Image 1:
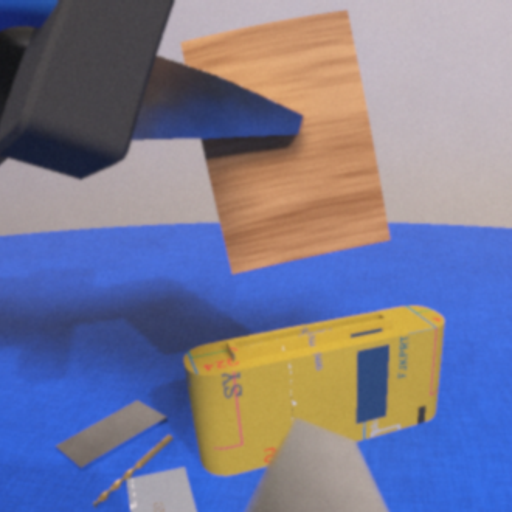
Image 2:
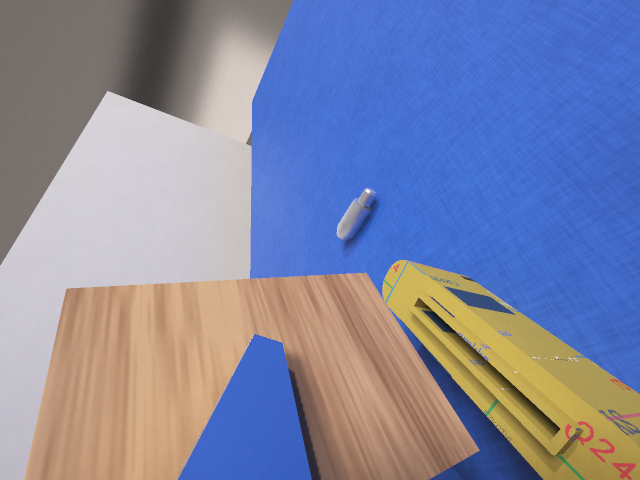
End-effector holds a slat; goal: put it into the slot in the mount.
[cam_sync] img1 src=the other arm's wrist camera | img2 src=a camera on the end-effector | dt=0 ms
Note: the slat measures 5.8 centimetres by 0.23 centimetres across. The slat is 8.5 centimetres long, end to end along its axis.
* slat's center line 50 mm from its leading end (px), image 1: [283, 119]
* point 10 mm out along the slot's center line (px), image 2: [450, 351]
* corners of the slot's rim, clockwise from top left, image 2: [418, 297], [560, 428], [550, 440], [413, 306]
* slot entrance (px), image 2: [469, 352]

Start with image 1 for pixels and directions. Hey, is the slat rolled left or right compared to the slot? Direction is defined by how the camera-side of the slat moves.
left
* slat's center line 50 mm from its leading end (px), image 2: [248, 382]
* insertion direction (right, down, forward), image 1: [0.00, 0.87, 0.50]
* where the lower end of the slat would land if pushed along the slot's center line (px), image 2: [470, 350]
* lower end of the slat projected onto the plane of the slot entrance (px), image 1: [313, 330]
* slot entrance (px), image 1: [312, 329]

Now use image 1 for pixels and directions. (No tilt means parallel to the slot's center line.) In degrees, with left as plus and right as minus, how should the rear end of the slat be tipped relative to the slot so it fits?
-10°
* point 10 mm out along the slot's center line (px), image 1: [311, 305]

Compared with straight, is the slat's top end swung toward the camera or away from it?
The top end is swung away from the camera.
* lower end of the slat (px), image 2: [409, 345]
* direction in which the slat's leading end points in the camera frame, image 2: [0.86, 0.01, 0.51]
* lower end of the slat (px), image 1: [311, 256]

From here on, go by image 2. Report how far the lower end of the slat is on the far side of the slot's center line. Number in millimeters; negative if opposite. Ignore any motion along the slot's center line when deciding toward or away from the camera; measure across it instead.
-0.3
